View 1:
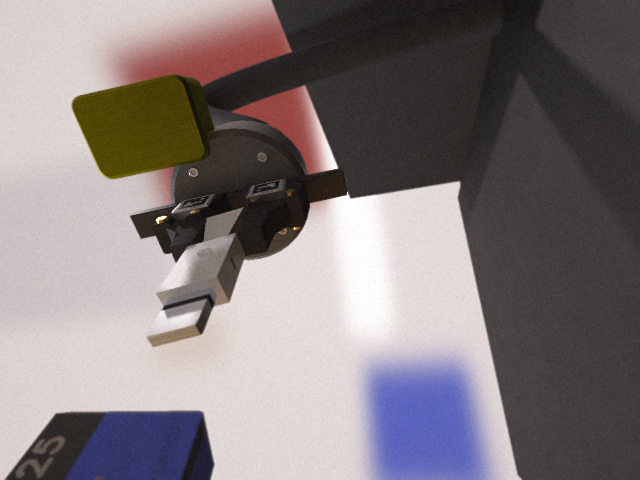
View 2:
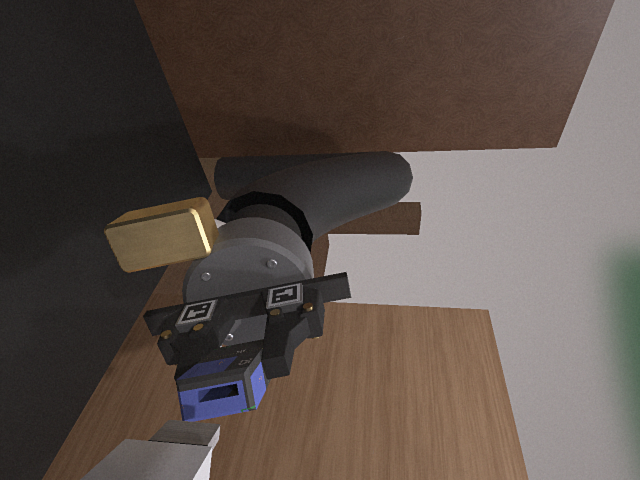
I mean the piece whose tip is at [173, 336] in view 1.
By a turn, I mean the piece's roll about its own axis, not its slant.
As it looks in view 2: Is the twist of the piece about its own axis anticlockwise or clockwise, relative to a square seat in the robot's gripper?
Clockwise
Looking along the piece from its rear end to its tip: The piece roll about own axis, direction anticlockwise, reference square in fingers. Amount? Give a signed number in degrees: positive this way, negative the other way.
-5
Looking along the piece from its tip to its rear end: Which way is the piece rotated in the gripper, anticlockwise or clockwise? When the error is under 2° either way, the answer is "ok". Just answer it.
Anticlockwise
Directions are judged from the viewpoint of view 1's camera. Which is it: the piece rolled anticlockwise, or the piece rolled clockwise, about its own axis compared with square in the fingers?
Anticlockwise
